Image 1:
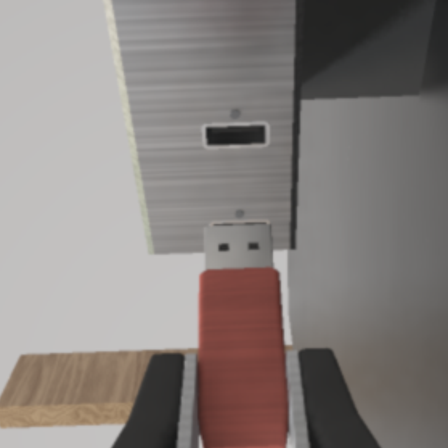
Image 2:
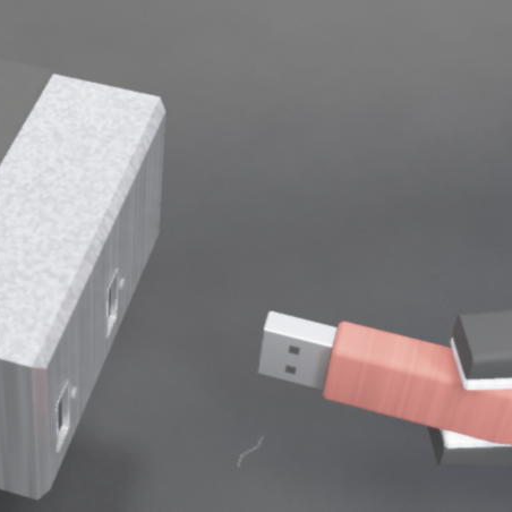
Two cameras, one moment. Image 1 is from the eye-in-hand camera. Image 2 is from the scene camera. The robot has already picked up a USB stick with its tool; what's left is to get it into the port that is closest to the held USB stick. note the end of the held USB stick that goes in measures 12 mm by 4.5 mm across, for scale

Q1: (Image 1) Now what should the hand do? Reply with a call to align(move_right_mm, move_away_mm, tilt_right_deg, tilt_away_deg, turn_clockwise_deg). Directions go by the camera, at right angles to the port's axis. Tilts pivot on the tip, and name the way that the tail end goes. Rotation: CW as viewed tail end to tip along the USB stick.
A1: align(0.0, 0.0, 0, 0, 0)
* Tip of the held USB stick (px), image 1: (238, 233)
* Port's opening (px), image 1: (235, 135)
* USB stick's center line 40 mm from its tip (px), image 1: (243, 416)
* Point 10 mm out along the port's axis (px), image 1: (236, 168)
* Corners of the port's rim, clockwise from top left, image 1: (204, 126), (265, 124), (266, 143), (206, 146)
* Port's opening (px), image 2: (112, 303)
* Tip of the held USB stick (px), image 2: (263, 342)
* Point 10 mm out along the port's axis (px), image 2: (166, 317)
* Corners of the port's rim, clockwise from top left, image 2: (117, 271), (115, 316), (107, 335), (108, 290)
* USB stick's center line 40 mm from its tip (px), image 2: (496, 401)
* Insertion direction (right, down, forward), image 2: [-0.95, -0.23, 0.21]
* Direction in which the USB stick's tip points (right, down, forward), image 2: [-0.95, -0.23, 0.21]
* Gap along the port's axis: 27.6 mm
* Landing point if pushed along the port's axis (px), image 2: (112, 303)
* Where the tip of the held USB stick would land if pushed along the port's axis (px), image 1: (235, 135)
